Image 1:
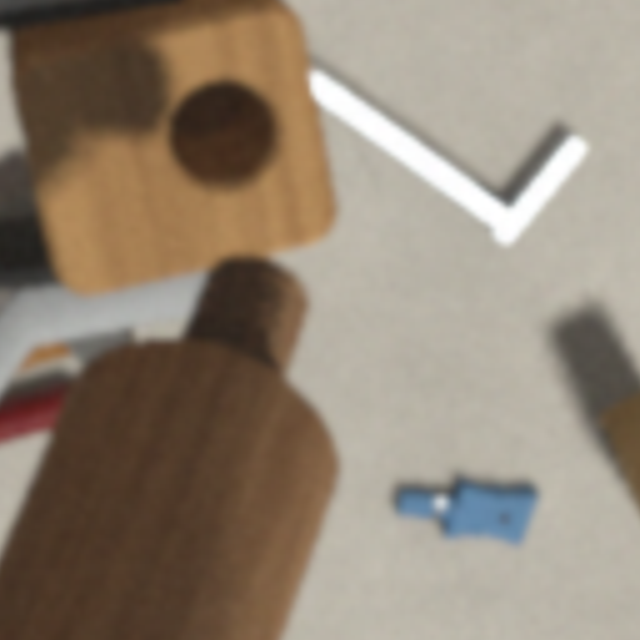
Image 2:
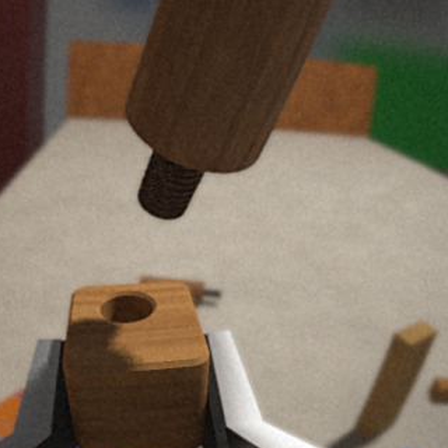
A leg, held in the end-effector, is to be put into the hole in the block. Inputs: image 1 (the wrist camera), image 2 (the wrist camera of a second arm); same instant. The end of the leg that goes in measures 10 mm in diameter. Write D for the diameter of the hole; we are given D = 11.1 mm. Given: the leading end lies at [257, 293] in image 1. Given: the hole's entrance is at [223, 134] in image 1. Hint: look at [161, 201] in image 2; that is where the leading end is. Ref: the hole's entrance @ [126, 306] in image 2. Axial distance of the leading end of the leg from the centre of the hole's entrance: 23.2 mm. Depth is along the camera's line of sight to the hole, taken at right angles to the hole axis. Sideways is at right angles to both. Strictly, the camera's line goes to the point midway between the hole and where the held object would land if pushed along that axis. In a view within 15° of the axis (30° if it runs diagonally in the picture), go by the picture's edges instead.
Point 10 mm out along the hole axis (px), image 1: [238, 164]
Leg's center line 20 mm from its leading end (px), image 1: [194, 459]
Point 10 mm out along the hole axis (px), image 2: [123, 263]
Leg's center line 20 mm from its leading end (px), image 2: [198, 114]
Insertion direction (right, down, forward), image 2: [0.05, 0.96, 0.26]
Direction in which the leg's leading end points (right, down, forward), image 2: [-0.24, 0.73, 0.65]
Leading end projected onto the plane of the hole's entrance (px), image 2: [163, 308]
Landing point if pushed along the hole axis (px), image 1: [220, 208]
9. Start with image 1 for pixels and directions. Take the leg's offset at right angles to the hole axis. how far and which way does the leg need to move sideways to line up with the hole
3.4 mm right
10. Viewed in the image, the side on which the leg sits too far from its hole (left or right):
Left
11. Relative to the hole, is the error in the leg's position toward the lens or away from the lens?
Away from the lens
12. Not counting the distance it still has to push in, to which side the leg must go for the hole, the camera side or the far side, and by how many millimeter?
To the camera side, 7.0 mm.
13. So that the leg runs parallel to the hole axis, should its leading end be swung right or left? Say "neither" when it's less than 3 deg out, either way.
Left
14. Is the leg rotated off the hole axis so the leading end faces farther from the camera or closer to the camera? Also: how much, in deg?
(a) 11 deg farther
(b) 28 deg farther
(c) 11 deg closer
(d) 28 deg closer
c
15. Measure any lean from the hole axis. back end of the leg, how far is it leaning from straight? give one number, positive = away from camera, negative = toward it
+11°
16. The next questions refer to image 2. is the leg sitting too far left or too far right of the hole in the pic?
too far right
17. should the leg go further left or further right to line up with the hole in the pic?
further left
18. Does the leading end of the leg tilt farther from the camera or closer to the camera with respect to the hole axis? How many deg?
27 deg farther
